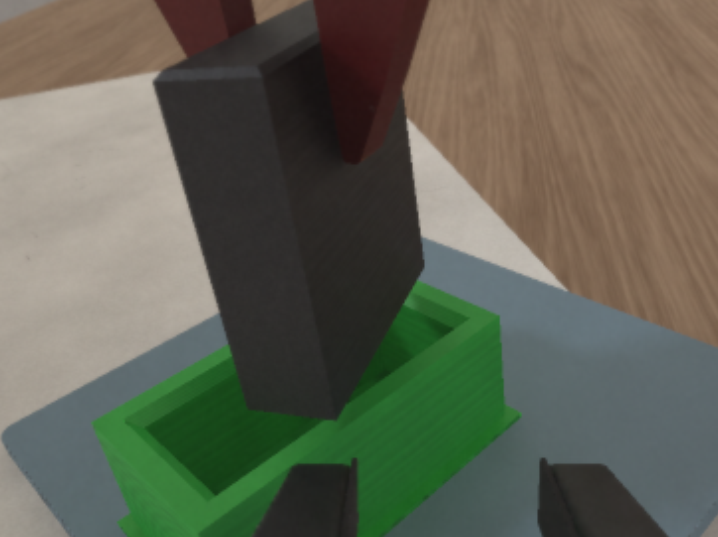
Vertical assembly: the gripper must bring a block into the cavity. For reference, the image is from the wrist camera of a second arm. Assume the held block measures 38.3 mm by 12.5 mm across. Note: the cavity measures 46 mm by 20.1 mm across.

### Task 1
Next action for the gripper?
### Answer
Twist the block 27.8 degrees clockwise, as seen from its top. Shift the block 7 mm left and 3 mm to the far side. Then push it straight in.

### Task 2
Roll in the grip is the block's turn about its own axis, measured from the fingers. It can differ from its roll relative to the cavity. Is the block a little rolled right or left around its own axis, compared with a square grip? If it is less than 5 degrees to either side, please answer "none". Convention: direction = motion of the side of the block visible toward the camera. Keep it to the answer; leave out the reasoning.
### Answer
Right
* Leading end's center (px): (348, 333)
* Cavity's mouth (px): (305, 366)
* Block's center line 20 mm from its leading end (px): (324, 211)
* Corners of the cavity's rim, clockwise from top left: (140, 418), (371, 281), (454, 319), (212, 486)
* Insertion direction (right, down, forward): [0.11, 0.85, 0.51]
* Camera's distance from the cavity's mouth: 11.5 cm
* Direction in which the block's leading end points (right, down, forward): [0.12, 0.87, 0.49]

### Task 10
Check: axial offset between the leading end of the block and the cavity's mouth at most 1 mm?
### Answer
No
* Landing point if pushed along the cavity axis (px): (354, 368)
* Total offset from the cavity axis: 8 mm
